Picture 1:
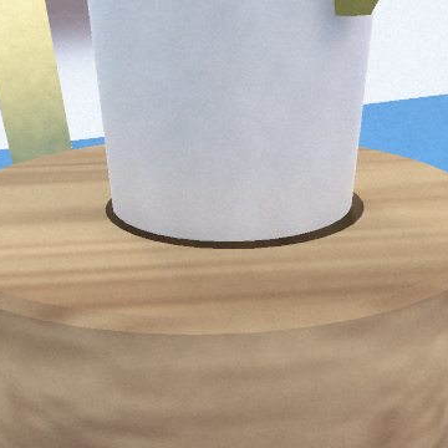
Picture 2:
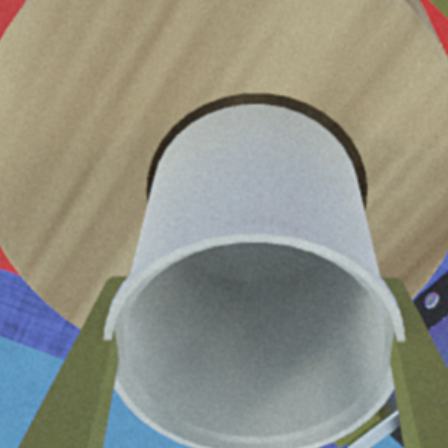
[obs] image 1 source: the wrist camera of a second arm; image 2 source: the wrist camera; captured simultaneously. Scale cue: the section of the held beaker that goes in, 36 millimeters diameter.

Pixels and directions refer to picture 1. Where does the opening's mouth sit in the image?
(233, 201)
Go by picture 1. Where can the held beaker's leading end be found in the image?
(231, 198)
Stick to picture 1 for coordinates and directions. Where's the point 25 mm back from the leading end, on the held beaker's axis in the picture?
(230, 15)
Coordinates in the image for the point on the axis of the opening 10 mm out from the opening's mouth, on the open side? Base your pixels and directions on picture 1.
(233, 134)
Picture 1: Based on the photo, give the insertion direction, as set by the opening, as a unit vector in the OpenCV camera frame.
[0.02, 0.87, 0.49]
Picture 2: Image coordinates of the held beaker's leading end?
(255, 201)
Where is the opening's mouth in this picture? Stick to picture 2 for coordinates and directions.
(257, 198)
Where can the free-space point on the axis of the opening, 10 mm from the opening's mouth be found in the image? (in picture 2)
(257, 230)
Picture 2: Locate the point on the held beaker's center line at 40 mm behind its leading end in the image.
(254, 354)
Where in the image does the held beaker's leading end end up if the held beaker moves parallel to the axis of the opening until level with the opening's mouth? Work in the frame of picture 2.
(255, 200)
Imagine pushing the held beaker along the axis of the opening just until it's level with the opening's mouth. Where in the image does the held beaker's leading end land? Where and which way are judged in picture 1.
(231, 201)
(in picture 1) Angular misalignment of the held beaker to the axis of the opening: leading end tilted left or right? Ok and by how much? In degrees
0°
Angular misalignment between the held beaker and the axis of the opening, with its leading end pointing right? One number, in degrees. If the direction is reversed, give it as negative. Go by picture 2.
0
